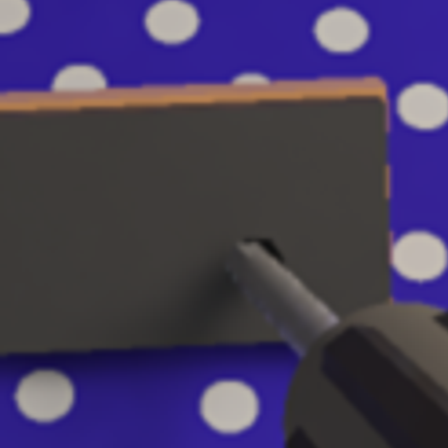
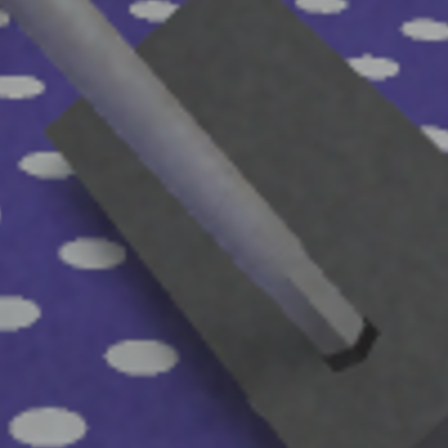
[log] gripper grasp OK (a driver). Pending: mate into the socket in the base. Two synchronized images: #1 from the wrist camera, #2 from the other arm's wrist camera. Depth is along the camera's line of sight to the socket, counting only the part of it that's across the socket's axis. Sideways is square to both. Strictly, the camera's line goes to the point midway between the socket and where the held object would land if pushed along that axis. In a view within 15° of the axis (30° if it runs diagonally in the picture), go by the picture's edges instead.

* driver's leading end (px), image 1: (245, 262)
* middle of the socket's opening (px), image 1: (258, 261)
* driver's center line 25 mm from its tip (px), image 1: (281, 299)
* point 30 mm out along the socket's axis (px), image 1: (273, 316)
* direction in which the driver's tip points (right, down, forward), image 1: [-0.13, -0.13, 0.98]
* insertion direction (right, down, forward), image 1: [-0.04, -0.16, 0.99]
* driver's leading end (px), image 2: (340, 333)
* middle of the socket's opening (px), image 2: (350, 344)
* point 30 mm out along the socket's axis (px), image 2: (115, 98)
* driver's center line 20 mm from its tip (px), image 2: (205, 182)
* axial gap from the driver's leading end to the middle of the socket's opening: 0.3 mm
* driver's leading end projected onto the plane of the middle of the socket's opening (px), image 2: (343, 336)
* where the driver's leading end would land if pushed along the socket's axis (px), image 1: (245, 261)
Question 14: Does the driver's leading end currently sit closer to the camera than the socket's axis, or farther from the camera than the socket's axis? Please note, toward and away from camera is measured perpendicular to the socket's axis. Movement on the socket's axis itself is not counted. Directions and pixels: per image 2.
farther
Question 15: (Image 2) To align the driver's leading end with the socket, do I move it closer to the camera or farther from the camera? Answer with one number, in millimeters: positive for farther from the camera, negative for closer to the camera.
-1.4
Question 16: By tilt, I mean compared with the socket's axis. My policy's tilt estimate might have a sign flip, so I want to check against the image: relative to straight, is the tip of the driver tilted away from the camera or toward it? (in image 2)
The tip is tilted away from the camera.
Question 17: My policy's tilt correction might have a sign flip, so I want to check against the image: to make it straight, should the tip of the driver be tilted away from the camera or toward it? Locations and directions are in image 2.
The tip should be tilted toward the camera.
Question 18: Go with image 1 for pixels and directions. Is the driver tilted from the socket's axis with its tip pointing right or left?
left
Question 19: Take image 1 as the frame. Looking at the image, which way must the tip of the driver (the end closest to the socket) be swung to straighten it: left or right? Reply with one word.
right
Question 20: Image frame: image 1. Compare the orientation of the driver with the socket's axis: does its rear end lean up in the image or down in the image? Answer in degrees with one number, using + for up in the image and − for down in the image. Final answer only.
+2
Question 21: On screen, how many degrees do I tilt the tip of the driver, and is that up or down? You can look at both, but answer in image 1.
2°, up
